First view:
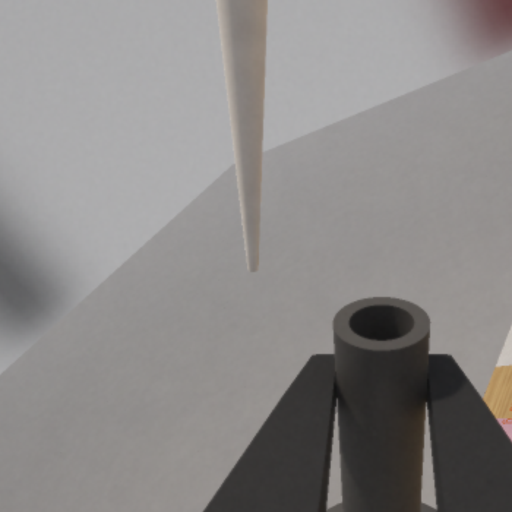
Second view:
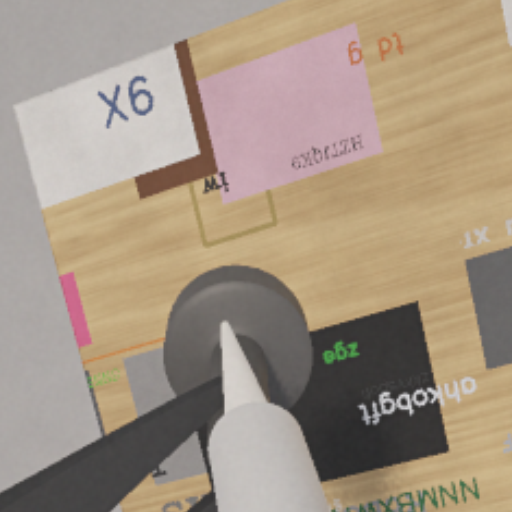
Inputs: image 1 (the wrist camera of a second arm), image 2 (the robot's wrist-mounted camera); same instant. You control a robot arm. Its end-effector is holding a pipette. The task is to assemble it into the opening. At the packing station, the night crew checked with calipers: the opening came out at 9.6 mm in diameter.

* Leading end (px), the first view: (253, 269)
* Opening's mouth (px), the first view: (381, 322)
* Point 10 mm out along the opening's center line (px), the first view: (381, 260)
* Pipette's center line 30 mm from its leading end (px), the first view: (245, 75)
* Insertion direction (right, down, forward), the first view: [0.00, 0.81, 0.58]
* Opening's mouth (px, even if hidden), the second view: (240, 451)
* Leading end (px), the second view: (225, 325)
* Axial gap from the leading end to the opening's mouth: 0.2 mm
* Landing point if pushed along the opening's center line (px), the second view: (225, 325)
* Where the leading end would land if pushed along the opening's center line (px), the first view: (253, 270)
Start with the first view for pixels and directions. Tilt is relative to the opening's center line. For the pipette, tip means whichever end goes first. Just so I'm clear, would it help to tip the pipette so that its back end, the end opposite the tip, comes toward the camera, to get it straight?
Yes
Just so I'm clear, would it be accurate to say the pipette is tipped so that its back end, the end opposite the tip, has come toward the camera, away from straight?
No
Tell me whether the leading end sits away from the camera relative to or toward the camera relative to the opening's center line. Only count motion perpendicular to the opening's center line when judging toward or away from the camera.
Away
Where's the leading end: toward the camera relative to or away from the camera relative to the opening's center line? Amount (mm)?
Away, 18.0 mm
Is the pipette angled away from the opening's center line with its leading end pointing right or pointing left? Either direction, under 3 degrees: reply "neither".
Left
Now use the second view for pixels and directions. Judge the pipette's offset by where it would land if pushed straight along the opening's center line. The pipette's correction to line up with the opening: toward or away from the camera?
Away
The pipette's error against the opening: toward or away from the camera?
Toward
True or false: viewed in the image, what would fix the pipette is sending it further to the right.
True
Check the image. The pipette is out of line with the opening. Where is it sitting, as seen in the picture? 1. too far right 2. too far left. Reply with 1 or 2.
2
